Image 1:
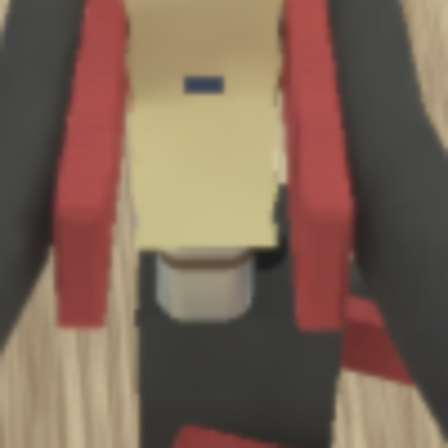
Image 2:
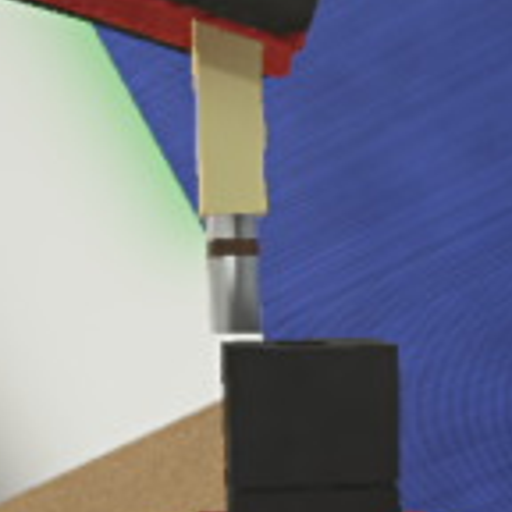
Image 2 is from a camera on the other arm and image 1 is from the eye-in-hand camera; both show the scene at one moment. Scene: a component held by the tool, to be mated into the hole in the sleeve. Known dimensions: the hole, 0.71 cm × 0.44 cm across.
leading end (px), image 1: (205, 298)
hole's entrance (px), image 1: (240, 247)
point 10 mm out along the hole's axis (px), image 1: (243, 158)
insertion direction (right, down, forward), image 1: [-0.03, 0.76, 0.65]
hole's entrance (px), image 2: (303, 342)
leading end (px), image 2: (235, 333)
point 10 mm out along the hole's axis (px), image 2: (300, 209)
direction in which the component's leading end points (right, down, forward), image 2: [0.02, 0.99, 0.15]
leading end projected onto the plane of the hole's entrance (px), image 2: (235, 342)
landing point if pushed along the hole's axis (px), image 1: (205, 304)
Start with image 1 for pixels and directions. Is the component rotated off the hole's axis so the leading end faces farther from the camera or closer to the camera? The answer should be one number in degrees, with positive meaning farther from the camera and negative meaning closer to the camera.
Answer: 0
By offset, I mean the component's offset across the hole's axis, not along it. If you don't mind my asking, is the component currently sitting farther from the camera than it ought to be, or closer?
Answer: closer
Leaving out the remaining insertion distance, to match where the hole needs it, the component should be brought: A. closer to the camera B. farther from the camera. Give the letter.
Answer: B
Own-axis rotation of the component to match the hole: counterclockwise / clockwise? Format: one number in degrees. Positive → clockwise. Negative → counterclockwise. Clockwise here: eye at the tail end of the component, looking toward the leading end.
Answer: 1
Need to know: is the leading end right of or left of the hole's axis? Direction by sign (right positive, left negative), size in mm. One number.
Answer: -2
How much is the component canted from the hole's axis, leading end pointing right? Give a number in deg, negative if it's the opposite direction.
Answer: 1
